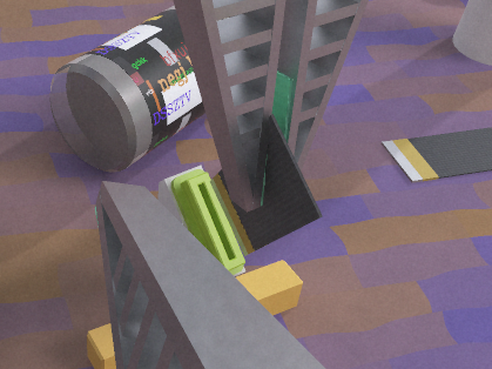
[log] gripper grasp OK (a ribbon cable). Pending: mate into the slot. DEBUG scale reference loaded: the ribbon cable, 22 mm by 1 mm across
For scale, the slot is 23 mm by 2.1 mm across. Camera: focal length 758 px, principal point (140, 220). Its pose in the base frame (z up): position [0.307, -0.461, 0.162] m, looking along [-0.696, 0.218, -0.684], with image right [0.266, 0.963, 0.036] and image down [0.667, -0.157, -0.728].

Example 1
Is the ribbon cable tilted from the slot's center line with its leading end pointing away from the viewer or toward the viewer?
Away

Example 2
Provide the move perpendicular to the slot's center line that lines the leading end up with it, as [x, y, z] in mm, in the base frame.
[-1.0, 2.8, 0.1]

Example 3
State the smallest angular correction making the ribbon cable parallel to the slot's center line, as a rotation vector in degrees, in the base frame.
[-12, 2, 9]

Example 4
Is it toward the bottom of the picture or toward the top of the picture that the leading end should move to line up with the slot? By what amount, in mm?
0 mm

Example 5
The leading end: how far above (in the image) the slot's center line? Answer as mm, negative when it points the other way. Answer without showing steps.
0

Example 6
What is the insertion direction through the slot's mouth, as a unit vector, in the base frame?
[-0.61, -0.19, -0.77]

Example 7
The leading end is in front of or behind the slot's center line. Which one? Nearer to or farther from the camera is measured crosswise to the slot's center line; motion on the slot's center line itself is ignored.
In front

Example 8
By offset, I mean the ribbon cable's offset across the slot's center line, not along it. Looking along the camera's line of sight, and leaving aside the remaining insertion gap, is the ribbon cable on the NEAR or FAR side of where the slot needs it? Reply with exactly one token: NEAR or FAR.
NEAR
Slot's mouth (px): (216, 221)
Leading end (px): (228, 218)
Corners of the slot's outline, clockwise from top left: (198, 185), (204, 182), (235, 257), (229, 260)
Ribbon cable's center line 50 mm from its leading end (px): (284, 174)
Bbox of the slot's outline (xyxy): [198, 182, 235, 260]
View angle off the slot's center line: 30 degrees
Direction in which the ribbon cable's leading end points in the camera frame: [-0.11, 0.17, 0.98]
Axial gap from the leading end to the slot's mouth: 12 mm
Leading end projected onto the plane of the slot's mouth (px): (208, 225)
